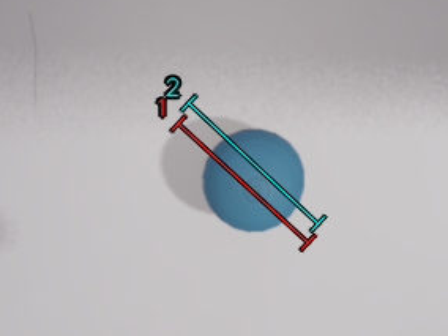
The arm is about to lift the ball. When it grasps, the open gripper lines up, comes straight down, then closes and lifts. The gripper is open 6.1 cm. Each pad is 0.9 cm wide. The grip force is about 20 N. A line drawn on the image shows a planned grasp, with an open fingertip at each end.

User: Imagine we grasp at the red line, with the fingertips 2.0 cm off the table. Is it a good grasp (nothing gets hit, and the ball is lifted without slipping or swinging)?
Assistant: Yes
